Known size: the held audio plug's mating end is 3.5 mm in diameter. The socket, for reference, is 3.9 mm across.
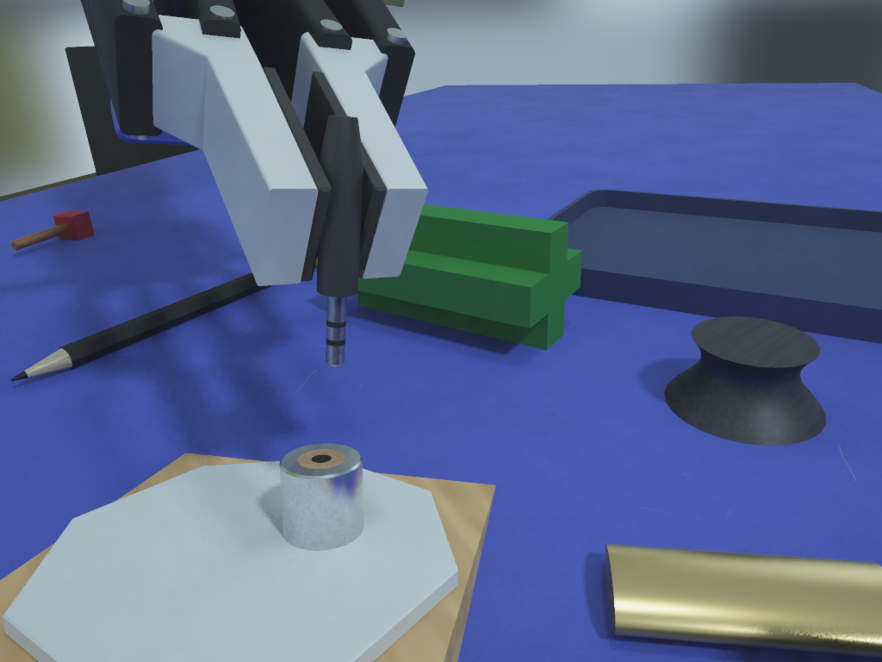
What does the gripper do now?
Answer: Tilt the held audio plug's tail end 3° to the left and 7° further from the camera, pivoting on its leading end. Move the held audio plug 3.1 mm to the left and 2.4 mm further from the camera. Then slide it straight in.
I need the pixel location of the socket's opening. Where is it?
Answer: (321, 458)
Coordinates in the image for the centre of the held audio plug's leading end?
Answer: (334, 363)
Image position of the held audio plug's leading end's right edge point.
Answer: (341, 364)
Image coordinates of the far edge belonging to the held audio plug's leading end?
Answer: (334, 361)
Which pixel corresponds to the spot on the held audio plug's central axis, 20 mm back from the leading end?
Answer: (338, 258)
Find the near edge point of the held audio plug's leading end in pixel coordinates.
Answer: (335, 366)
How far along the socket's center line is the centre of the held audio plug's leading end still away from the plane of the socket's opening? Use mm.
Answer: 19.7 mm
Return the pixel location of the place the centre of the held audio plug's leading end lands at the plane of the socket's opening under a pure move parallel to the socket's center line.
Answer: (337, 462)
